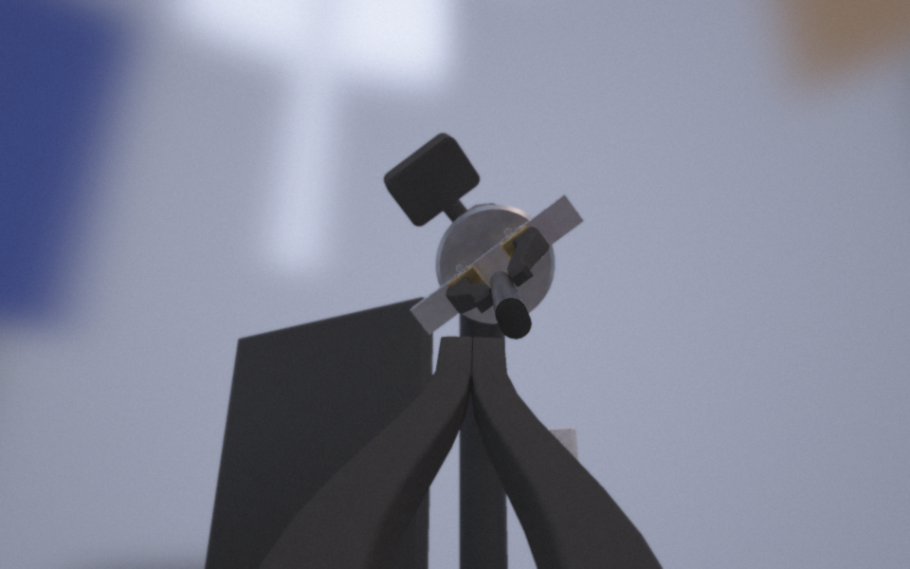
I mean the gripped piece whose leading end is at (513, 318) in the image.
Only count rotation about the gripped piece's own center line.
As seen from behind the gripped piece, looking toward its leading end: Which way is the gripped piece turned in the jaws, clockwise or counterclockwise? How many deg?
Counterclockwise, 13°
